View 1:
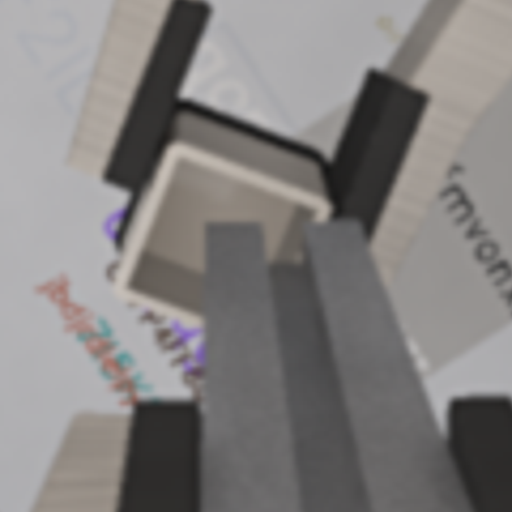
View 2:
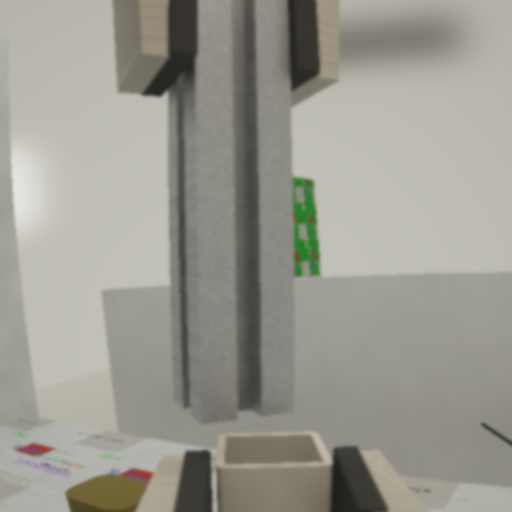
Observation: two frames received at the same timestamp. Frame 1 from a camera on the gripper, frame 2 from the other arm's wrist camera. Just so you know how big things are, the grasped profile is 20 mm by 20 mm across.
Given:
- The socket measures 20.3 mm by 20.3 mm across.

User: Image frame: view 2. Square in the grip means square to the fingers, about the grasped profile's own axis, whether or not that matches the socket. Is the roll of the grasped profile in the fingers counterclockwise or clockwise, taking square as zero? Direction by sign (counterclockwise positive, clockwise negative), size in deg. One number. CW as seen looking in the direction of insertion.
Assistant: 0
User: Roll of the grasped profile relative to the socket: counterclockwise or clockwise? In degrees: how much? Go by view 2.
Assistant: 22° counterclockwise
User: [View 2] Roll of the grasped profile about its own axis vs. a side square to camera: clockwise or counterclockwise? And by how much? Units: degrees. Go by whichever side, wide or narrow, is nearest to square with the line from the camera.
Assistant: 21° counterclockwise
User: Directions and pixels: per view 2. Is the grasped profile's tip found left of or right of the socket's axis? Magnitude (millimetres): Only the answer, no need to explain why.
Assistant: 8.6 mm left
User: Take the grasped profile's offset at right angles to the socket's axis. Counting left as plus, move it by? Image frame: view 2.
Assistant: -8.6 mm
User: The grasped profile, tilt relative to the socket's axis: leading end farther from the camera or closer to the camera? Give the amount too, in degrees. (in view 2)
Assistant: 1° farther
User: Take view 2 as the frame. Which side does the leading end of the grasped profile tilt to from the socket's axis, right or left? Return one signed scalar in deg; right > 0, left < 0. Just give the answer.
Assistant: 0
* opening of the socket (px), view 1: [220, 249]
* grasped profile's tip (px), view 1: [281, 294]
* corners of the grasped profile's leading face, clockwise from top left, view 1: [204, 221], [359, 220], [356, 365], [205, 367]
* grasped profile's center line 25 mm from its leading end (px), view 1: [292, 360]
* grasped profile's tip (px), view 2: [231, 406]
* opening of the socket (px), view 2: [271, 448]
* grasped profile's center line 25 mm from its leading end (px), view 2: [229, 289]
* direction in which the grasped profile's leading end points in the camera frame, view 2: [0.02, 0.99, 0.16]
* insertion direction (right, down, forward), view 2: [0.02, 0.99, 0.13]
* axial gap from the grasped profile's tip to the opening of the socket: 9.6 mm
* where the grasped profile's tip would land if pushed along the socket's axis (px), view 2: [232, 449]
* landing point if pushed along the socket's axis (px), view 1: [278, 272]
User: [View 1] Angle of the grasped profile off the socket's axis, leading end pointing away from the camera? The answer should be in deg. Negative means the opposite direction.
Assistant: 1
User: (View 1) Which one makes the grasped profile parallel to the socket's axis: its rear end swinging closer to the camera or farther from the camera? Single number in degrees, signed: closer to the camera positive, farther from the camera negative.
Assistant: -1
